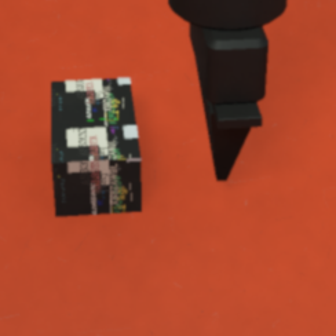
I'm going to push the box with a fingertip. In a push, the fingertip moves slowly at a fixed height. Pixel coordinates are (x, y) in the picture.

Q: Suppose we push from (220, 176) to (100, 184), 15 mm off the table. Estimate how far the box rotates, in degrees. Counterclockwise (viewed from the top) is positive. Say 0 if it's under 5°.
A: -26
